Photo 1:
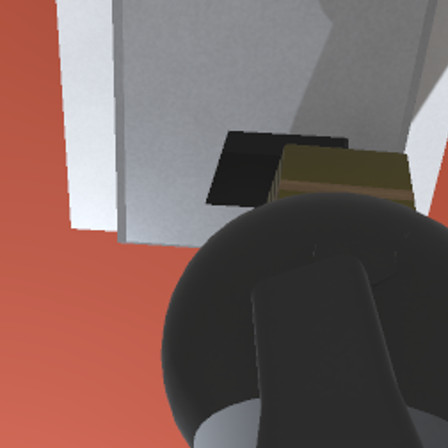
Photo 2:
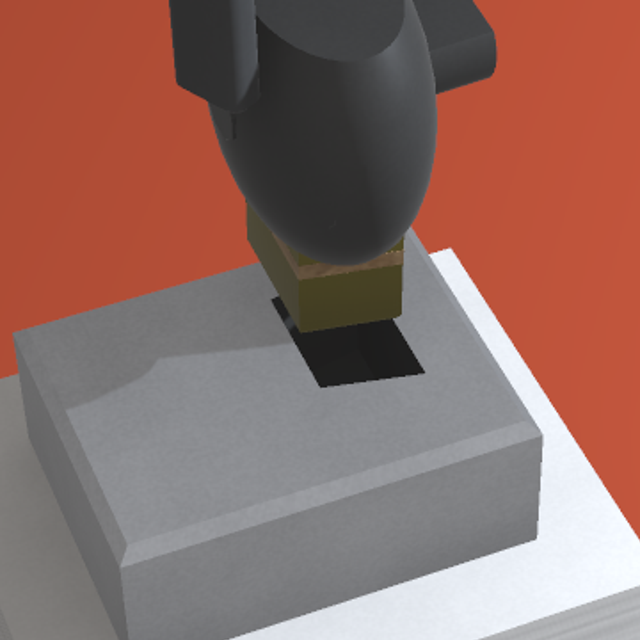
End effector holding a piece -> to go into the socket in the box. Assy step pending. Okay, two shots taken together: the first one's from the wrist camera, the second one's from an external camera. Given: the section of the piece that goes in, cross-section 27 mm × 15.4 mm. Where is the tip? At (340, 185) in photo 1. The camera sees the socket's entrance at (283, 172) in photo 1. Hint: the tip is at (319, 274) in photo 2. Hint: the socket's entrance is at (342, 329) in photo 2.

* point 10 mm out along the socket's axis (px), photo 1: (285, 203)
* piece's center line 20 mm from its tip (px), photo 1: (340, 251)
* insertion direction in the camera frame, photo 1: [0.06, -0.56, 0.83]
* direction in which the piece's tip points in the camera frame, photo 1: [0.15, -0.54, 0.83]
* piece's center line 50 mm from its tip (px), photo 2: (317, 36)
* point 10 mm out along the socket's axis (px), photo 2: (341, 281)
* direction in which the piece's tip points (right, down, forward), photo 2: [-0.01, 0.61, 0.79]
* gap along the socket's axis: 2.8 mm
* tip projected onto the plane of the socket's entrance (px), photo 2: (319, 287)
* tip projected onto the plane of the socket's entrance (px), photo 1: (339, 176)
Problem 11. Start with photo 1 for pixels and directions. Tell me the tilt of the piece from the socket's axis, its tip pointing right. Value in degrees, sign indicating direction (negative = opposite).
5.2
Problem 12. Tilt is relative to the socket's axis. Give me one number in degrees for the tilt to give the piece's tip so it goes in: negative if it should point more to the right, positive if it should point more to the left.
+5.2°
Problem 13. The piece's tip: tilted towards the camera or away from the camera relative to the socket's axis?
away
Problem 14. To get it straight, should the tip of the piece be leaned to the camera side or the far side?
Lean it 2.2° to the camera side.
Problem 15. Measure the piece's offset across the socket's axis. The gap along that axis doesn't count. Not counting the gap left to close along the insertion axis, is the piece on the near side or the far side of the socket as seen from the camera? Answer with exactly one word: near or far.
far
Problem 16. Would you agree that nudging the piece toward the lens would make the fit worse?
No
